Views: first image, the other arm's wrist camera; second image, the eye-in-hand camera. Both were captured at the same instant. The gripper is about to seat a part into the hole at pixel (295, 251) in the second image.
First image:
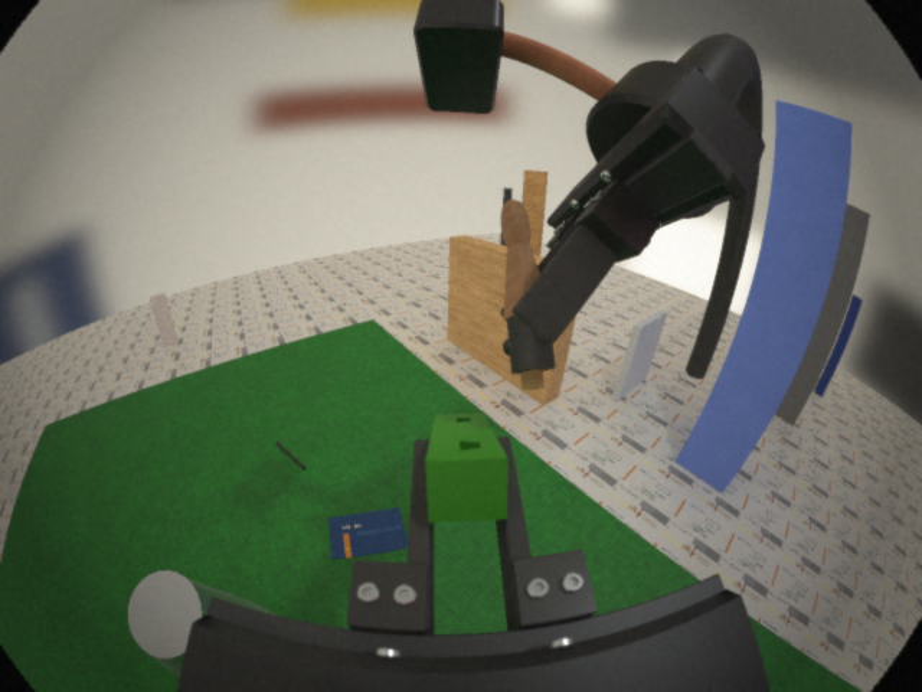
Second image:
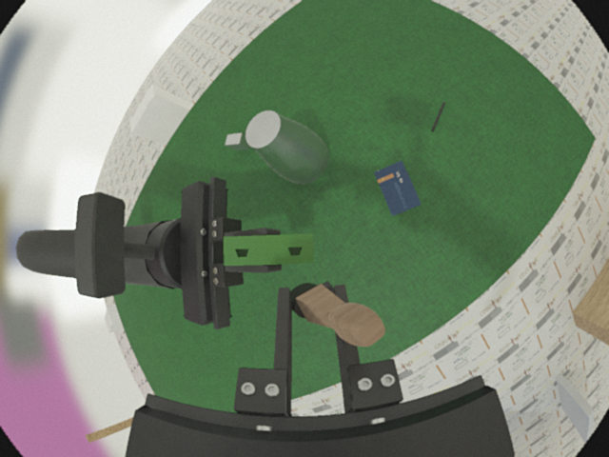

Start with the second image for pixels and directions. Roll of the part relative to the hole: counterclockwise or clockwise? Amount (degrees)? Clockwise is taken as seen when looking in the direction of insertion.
Counterclockwise, 24.4 deg
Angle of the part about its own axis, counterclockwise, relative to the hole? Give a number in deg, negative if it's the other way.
24.4
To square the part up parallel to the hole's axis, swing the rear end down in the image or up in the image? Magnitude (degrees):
Down, 2.0 deg
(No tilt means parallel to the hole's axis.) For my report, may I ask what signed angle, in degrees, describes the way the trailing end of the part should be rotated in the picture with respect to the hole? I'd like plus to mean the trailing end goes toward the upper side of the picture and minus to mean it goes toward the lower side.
-2.0°
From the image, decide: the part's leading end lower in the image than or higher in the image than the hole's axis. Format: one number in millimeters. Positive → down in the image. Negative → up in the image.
26
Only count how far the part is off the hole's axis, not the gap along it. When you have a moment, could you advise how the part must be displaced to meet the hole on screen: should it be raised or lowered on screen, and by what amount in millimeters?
Raised, 26 mm
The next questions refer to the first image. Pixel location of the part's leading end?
[534, 389]
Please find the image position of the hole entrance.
[464, 419]
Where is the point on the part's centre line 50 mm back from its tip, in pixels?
[520, 263]
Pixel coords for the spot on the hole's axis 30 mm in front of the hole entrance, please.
[461, 336]
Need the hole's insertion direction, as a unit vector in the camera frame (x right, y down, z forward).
[0.03, 1.00, -0.01]
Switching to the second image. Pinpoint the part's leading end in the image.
[300, 294]
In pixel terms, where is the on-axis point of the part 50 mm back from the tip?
[332, 312]
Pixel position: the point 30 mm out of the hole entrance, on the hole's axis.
[298, 250]
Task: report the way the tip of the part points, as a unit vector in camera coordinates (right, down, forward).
[-0.24, 0.14, 0.96]
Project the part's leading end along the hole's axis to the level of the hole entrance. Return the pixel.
[298, 292]
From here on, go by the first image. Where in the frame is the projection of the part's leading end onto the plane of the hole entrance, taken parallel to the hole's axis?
[534, 415]
